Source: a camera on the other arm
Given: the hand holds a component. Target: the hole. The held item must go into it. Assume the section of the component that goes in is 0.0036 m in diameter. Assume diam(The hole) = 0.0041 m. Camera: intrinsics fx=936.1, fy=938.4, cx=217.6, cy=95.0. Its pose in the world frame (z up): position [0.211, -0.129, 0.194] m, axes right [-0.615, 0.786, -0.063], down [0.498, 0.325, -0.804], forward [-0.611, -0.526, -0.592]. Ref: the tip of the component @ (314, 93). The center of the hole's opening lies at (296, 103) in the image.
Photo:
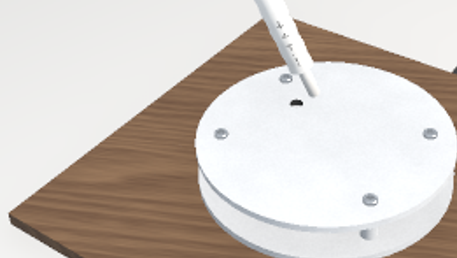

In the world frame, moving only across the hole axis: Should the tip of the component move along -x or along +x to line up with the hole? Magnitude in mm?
5 mm +x
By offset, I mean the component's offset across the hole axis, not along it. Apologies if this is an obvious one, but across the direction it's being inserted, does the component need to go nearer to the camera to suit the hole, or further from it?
nearer
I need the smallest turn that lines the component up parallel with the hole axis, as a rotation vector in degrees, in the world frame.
[-13, -16, 0]
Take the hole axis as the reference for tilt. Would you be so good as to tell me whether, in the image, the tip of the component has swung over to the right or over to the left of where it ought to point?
It has swung 20° over to the right.
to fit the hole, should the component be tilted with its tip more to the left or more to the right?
left
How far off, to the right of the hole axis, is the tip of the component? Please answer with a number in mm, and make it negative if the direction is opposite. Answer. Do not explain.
6
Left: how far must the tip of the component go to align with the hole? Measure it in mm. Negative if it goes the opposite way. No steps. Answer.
6
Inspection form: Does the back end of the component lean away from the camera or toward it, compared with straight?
The back end leans 7° toward the camera.
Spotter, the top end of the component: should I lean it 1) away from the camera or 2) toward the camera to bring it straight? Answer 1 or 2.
1
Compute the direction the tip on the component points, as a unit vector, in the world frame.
[-0.28, 0.22, -0.93]
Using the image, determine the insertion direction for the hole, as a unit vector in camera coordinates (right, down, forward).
[0.06, 0.80, 0.59]
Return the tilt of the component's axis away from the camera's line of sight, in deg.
50
